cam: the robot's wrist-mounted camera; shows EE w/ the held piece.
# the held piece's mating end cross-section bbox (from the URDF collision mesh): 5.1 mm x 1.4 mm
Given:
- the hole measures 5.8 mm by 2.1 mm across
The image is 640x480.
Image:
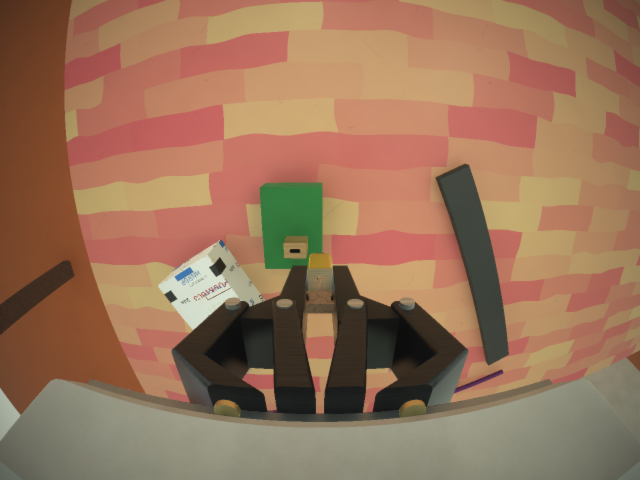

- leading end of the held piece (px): (320, 253)
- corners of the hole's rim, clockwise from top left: (289, 249), (300, 249), (300, 252), (290, 252)

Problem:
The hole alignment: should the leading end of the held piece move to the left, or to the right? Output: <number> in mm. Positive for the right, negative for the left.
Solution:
-14.1

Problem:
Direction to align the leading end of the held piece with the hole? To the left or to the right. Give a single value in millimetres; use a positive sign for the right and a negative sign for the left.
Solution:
-14.1
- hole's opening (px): (295, 251)
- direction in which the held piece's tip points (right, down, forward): [0.00, -0.22, 0.98]

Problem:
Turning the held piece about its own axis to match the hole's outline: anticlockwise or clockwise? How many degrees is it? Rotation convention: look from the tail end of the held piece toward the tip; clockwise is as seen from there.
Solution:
Can't tell exactly from this view: somewhere between 13 degrees clockwise and 15 degrees anticlockwise. A closer look or another angle would help.
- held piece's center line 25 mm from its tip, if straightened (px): (319, 274)
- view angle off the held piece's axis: 15 degrees
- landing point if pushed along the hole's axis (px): (320, 251)

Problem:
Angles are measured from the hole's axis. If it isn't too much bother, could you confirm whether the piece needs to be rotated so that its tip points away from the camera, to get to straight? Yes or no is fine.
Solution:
No

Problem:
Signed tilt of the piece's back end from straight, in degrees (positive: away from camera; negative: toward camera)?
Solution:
-8°
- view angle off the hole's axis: 23 degrees
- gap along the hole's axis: 2.9 mm
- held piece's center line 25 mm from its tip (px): (320, 267)

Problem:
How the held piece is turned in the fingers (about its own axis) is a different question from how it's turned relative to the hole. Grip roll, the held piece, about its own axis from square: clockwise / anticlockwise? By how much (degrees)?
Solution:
Can't tell exactly from this view: somewhere between 25 degrees clockwise and 4 degrees anticlockwise. A closer look or another angle would help.
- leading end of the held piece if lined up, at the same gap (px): (294, 253)
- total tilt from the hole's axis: 8 degrees
